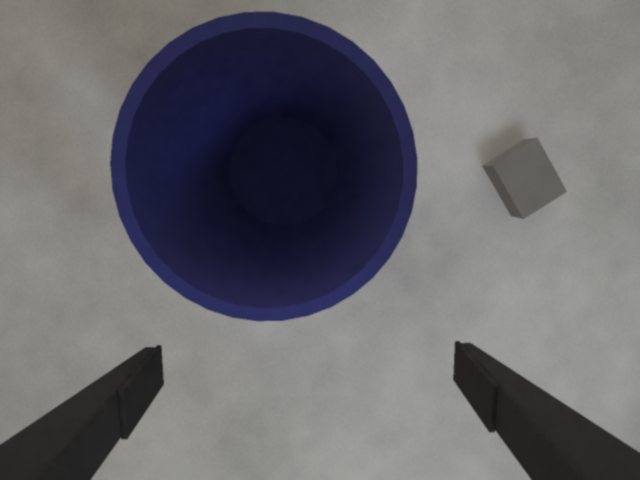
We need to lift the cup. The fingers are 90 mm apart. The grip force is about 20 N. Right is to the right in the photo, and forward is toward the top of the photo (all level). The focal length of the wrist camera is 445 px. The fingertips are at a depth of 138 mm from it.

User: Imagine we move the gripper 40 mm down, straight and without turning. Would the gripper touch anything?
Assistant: No.

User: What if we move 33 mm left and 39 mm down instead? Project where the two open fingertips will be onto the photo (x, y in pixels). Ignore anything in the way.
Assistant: (110, 322) and (339, 319)

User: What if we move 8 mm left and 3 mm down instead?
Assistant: (141, 361) and (427, 356)

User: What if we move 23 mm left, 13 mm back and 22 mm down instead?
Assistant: (121, 374) and (370, 370)

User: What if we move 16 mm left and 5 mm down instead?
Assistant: (117, 358) and (399, 354)

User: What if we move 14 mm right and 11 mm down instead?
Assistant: (216, 349) and (483, 345)

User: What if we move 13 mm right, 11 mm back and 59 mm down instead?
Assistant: (237, 329) and (439, 327)

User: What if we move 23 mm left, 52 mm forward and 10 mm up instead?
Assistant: (54, 198) and (391, 196)
